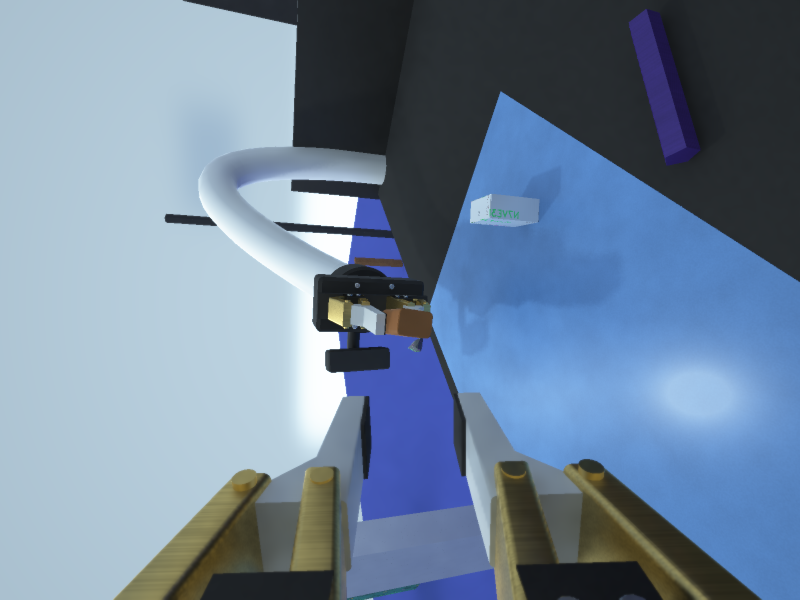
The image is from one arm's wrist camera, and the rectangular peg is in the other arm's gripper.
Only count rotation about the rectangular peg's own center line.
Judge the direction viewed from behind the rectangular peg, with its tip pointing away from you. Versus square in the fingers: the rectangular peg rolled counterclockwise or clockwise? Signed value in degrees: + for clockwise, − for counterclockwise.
-7
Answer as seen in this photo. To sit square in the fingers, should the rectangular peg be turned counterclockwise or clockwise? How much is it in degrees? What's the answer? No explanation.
7 deg counterclockwise
